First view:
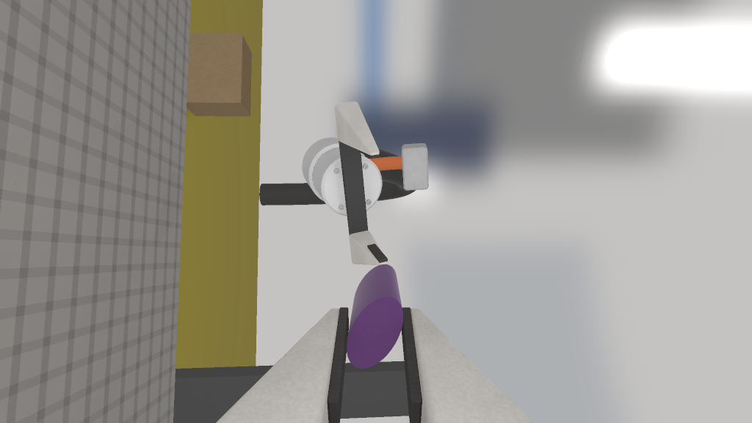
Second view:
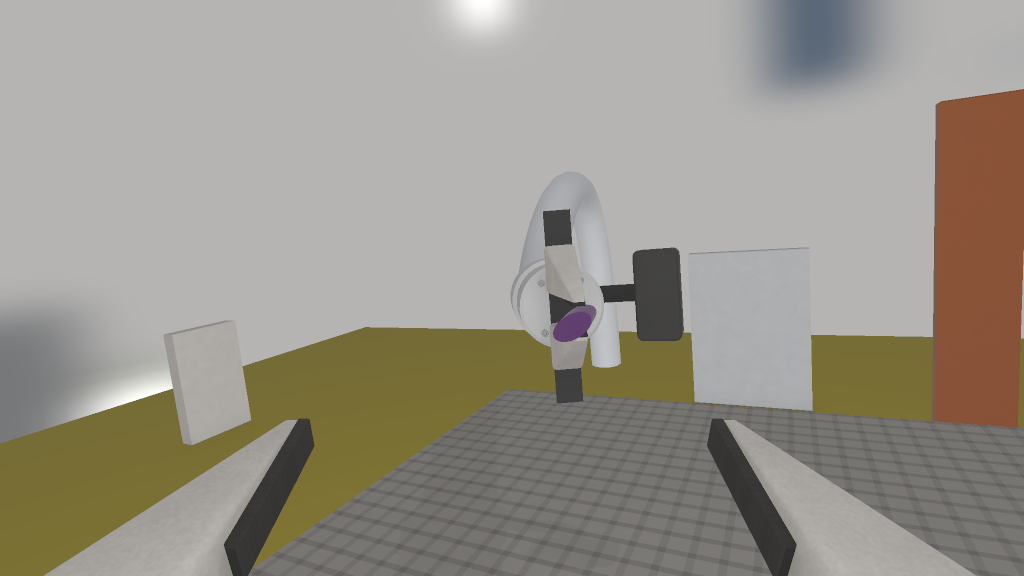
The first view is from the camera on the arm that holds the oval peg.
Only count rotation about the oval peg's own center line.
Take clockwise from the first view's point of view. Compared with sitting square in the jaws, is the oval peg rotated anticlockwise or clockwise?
Clockwise
